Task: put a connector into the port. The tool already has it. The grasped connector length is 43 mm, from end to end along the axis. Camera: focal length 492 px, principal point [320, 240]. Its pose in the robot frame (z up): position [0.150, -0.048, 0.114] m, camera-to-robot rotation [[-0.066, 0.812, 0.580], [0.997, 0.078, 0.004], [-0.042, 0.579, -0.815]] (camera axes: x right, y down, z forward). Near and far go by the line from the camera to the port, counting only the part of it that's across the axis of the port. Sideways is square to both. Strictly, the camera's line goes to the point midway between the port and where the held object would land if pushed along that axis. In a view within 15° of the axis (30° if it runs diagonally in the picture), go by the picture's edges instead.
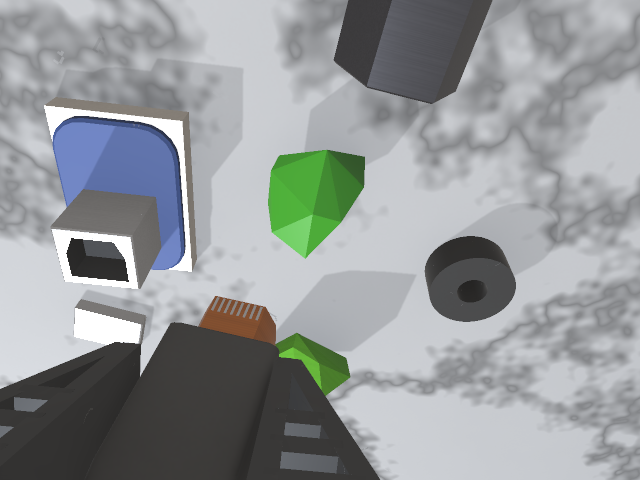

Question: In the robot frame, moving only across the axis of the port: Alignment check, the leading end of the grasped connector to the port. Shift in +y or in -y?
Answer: -y

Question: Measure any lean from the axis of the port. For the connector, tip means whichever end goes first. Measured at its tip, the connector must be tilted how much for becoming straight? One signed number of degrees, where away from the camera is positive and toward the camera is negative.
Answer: +10°

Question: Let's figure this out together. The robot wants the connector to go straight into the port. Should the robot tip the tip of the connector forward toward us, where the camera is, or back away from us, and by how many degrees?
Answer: Back away from us, 10 degrees.

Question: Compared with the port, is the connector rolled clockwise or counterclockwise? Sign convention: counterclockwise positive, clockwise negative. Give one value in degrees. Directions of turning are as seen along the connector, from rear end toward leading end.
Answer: 0

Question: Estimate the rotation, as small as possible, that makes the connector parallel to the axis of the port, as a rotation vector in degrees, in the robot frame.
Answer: [-9, -6, 0]

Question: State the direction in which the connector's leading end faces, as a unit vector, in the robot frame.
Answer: [-0.11, 0.16, -0.98]

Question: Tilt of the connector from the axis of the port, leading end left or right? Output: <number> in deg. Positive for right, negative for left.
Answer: 6

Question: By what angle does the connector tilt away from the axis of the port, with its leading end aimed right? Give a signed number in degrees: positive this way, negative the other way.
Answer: 6

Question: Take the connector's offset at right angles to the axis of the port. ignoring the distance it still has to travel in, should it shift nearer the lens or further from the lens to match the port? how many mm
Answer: further from the lens, 25.4 mm

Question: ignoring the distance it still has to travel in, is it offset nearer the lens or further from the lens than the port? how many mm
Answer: nearer the lens, 25.4 mm
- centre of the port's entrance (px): [96, 260]
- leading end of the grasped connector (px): [241, 320]
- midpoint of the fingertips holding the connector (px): [206, 387]
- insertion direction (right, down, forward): [0.04, -0.58, 0.81]
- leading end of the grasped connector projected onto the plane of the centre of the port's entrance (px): [259, 248]
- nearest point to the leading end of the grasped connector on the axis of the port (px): [48, 331]
